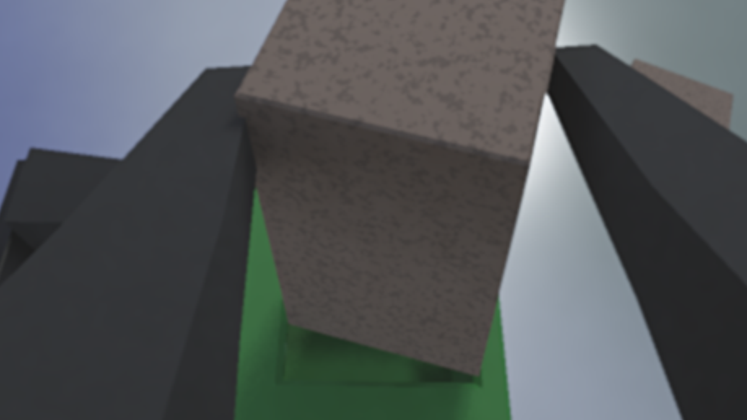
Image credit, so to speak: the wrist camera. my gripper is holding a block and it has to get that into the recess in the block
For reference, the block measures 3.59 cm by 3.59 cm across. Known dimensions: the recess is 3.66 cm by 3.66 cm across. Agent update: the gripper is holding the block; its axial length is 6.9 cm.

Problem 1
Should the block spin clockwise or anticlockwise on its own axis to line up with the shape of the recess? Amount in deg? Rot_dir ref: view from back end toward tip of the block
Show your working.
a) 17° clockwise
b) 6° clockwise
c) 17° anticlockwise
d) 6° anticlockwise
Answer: Across its tip, its midline runs from (324, 240) to (495, 285)
Matched to the recess, that would run from (319, 264) to (497, 261)
So it's rolled about 17° clockwise
So: c
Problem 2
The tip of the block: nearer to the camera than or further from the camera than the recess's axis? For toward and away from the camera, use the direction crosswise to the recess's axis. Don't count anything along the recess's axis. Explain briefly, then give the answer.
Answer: Tip at (408, 262), recess at (380, 288)
Gap along the axis ≈ 11.1 mm
Pushed straight in, it lands at (401, 287)
Its miss has a component of 6.3 px further from the camera
Scale that way ≈ 4.55 px/mm
Offset = 6.3 / 4.55 = 1.4 mm
So: further
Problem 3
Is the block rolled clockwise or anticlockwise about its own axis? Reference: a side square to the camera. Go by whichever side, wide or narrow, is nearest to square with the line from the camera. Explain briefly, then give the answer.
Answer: Across its tip, its midline runs from (324, 240) to (495, 285)
Square to the camera, that would run from (319, 259) to (497, 266)
So it's rolled about 13° clockwise
So: clockwise
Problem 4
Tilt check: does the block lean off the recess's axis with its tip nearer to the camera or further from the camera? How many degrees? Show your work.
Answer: If it were straight, the block would be seen about 28° from end-on
It's seen about 26° from end-on
Its back end leans 28 - 26 = 2° nearer to the camera, so its tip points further from the camera
So: further, 2°
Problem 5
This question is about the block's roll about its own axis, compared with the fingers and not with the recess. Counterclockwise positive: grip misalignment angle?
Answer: -21°
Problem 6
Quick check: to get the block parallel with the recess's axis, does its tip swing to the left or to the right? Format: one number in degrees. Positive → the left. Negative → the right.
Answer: 7
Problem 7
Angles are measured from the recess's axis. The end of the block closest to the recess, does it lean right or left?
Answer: It leans right.
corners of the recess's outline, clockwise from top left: (297, 205), (462, 213), (474, 380), (283, 377)
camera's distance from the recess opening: 17.0 cm
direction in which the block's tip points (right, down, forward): [-0.04, 0.65, 0.76]
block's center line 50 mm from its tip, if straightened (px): (454, 108)
